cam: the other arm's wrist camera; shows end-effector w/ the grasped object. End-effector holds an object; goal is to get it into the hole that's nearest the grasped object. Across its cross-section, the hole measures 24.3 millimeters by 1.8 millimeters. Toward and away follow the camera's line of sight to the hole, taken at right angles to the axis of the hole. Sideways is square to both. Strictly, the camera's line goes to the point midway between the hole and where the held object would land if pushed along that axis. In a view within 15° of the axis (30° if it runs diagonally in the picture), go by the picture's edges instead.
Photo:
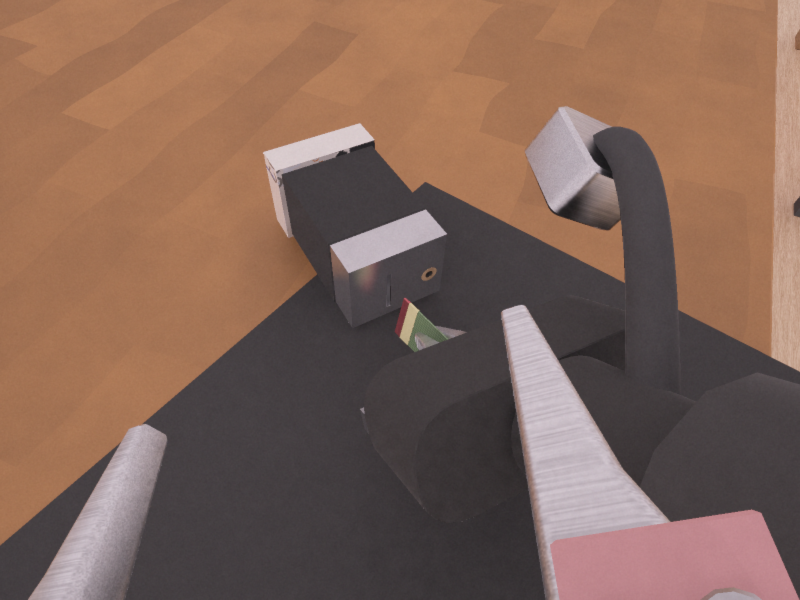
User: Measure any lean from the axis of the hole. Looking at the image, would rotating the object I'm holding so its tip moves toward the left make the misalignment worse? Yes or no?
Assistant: Yes
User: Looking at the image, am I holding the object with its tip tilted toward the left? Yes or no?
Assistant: Yes
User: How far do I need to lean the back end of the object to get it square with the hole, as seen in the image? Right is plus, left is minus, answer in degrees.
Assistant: -9.4°
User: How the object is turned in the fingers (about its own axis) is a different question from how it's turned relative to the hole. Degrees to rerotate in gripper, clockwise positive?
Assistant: -8.5°
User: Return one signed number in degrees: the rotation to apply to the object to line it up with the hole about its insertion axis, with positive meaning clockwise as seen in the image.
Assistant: -12.2
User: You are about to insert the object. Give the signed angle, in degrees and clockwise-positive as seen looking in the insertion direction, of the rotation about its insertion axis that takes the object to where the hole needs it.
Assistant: -12.2°
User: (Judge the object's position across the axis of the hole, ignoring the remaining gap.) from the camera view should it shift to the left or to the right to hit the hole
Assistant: to the right
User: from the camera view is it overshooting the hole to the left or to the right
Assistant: to the left
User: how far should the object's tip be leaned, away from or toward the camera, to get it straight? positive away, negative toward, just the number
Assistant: +3.9°
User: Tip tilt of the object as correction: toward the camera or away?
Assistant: As correction, the tip should be tilted 3.9° away from the camera.
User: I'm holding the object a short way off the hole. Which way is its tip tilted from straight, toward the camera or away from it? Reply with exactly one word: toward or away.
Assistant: toward
